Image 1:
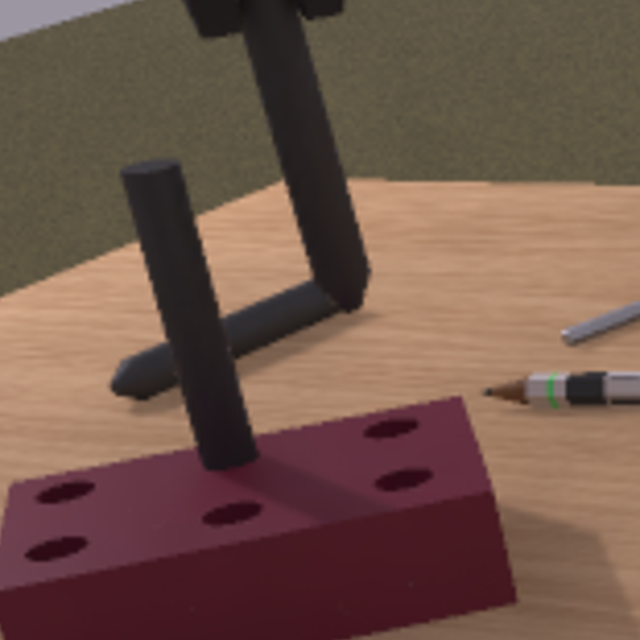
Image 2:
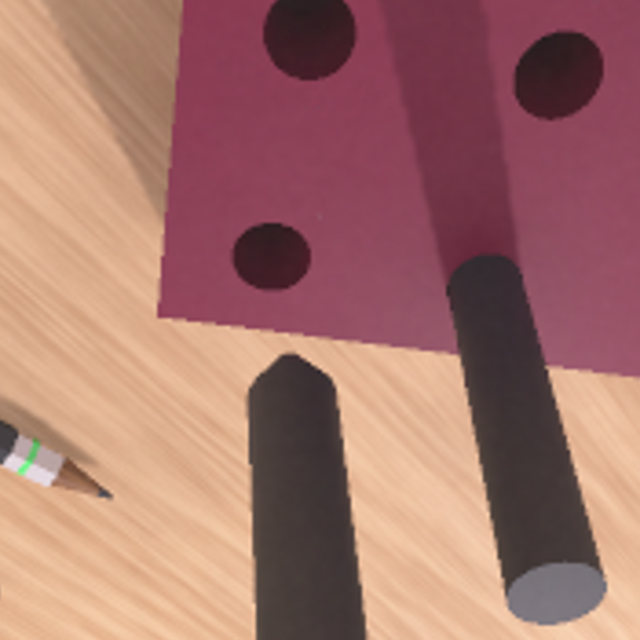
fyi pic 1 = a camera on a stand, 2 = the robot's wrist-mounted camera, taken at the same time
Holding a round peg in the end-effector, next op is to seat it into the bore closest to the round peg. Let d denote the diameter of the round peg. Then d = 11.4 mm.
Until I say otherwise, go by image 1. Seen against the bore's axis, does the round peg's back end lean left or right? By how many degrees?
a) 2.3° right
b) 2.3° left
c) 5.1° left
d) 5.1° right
b
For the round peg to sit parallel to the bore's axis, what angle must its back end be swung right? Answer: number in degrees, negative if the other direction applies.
2.3
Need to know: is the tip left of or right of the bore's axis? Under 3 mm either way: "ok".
ok
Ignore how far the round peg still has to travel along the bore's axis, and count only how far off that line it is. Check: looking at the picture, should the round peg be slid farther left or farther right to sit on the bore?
Farther right
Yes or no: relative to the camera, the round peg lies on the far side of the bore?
No
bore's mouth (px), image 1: [391, 428]
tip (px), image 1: [352, 309]
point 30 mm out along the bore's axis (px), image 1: [357, 287]
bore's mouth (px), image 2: [271, 257]
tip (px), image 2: [289, 363]
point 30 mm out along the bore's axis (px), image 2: [272, 390]
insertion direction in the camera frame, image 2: [-0.03, -0.74, 0.67]
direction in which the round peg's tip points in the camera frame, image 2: [-0.07, -0.75, 0.66]
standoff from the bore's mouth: 26 mm
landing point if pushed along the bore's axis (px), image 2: [287, 250]
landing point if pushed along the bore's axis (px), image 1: [381, 432]
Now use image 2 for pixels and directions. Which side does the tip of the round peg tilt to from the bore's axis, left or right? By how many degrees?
2.2° left
